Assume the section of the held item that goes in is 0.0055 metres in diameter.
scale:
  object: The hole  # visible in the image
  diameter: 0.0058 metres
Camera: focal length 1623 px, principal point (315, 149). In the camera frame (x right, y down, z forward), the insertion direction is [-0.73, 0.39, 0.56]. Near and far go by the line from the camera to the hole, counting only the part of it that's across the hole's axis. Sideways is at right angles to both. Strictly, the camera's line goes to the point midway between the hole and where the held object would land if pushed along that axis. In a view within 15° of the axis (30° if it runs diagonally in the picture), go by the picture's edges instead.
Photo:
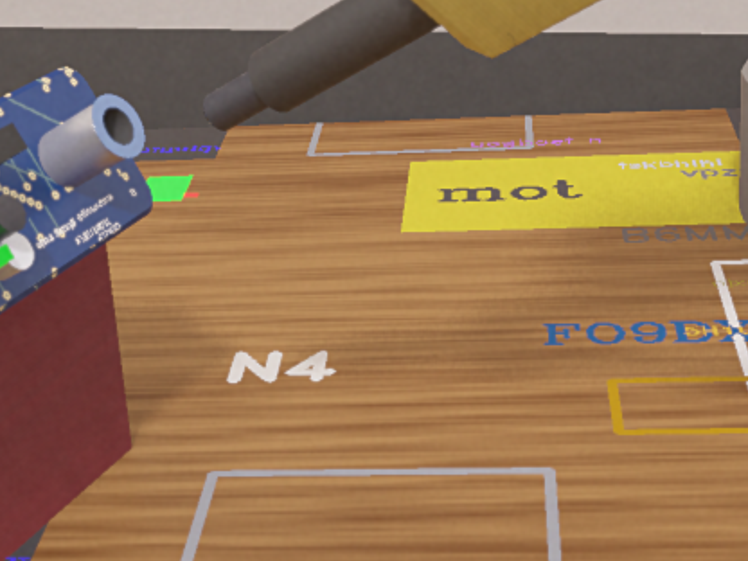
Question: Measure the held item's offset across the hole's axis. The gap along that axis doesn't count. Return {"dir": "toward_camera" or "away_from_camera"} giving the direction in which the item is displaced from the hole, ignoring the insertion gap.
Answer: {"dir": "away_from_camera"}

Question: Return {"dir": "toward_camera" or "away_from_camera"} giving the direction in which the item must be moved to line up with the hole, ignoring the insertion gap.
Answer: {"dir": "toward_camera"}

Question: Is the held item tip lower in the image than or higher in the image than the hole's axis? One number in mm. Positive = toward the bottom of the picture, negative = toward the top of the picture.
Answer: 5.3

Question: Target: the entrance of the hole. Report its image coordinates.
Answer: (118, 126)

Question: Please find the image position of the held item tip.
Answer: (214, 114)

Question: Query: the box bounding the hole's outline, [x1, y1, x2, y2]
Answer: [102, 106, 134, 145]

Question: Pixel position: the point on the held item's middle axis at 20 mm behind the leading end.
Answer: (322, 52)

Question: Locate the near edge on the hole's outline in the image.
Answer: (106, 132)

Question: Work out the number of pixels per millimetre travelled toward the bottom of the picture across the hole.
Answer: 7.2

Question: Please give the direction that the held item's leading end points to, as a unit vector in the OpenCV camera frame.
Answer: [-0.73, 0.39, 0.56]

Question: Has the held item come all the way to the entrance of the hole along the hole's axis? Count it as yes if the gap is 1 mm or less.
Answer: No

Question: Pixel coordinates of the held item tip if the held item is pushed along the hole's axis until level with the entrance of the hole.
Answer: (144, 155)
